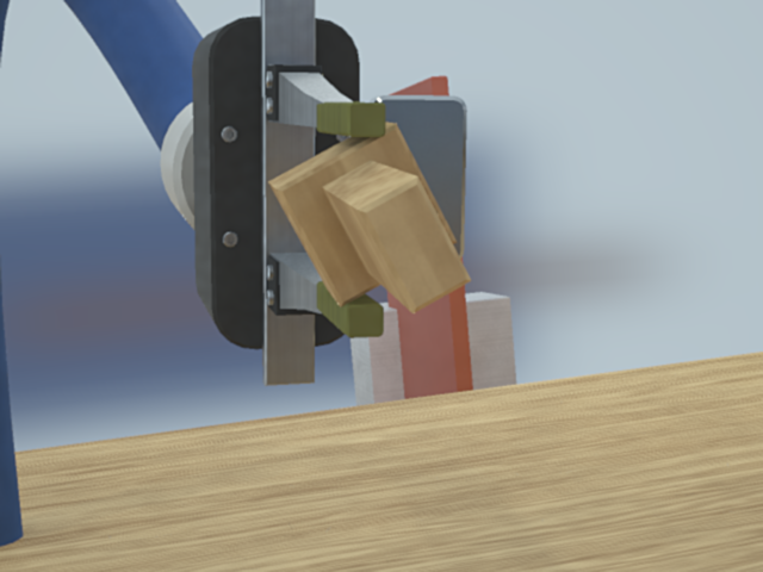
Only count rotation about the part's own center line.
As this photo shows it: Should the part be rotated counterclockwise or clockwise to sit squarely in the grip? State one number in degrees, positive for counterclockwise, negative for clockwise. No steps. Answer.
-28
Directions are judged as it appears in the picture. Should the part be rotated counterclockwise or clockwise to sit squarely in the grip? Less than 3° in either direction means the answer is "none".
clockwise
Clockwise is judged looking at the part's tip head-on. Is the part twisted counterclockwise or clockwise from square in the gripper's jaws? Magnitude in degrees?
counterclockwise, 28°
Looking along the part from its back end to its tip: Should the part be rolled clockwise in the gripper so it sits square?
no
